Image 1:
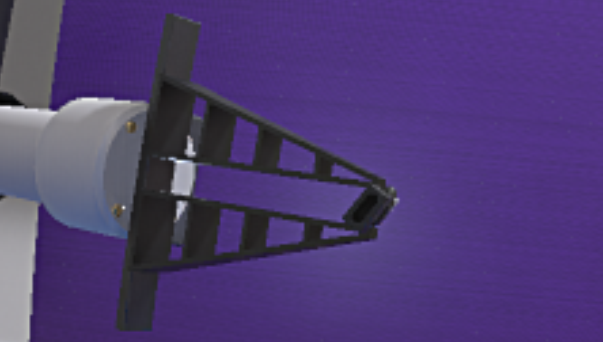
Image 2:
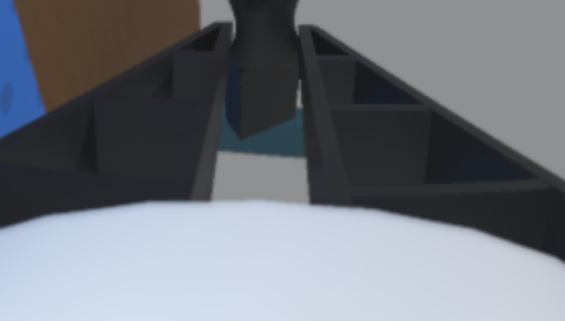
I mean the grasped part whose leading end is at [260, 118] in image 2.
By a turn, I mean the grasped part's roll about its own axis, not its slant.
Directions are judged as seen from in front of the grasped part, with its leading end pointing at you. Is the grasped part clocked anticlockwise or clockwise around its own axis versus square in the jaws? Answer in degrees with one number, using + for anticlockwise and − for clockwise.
-30

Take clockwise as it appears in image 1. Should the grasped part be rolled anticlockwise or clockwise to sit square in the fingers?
Anticlockwise
